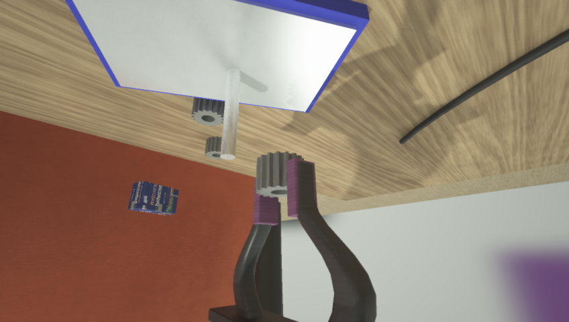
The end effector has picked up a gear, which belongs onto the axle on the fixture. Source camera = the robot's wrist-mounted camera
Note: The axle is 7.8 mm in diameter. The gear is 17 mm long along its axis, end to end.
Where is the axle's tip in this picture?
(227, 157)

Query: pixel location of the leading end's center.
(280, 160)

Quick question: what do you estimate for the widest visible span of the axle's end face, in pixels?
15 px

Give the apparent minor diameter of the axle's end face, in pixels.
5 px

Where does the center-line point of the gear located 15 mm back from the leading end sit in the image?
(280, 188)

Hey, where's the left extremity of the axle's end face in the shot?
(220, 156)

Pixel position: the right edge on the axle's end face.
(235, 157)

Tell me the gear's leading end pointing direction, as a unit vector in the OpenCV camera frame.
[-0.02, -0.93, 0.36]

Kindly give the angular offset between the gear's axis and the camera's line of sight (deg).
68.8°

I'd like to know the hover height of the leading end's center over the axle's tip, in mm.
2.3 mm

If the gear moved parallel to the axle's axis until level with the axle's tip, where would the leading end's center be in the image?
(280, 156)

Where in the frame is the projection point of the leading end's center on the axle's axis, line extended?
(227, 161)
